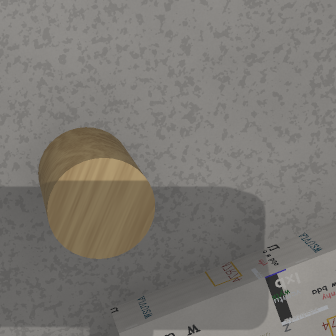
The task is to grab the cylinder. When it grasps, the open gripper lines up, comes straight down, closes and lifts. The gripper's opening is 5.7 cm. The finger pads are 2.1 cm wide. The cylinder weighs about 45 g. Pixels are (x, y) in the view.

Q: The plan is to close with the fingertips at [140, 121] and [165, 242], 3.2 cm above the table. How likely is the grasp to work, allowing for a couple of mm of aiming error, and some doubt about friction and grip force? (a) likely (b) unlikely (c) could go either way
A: b
